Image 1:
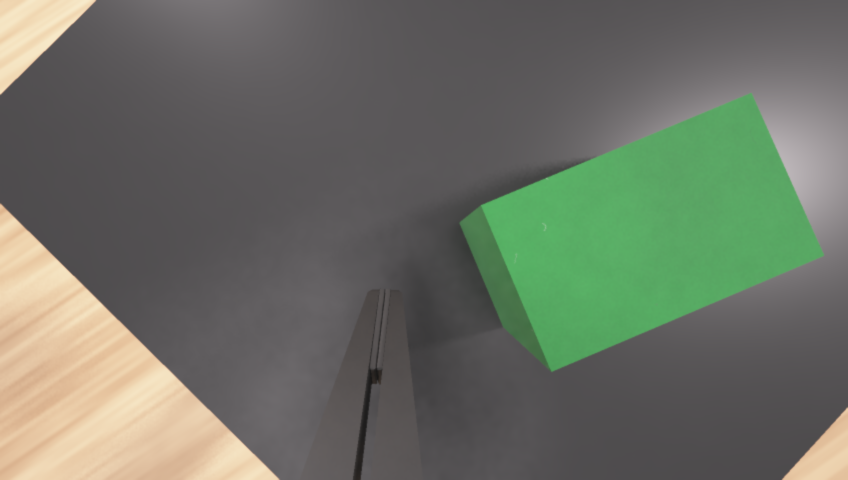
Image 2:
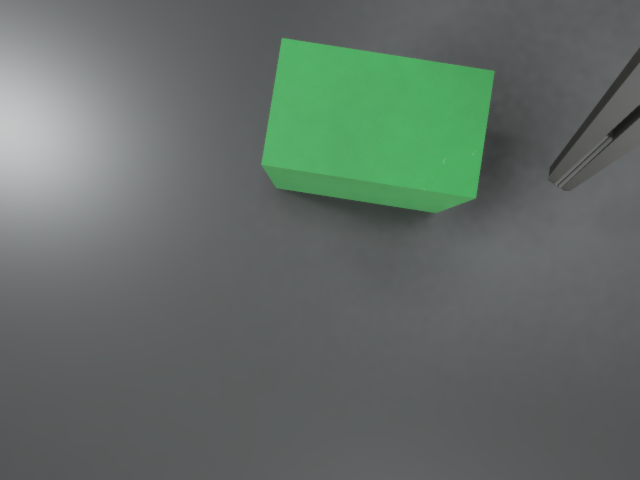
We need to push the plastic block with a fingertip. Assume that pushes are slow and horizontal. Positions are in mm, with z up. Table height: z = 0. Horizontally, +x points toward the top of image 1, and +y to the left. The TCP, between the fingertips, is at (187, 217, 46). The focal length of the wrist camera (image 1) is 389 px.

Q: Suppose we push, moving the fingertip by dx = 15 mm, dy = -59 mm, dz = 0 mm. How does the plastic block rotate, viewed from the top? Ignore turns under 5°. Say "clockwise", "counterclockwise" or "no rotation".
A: no rotation
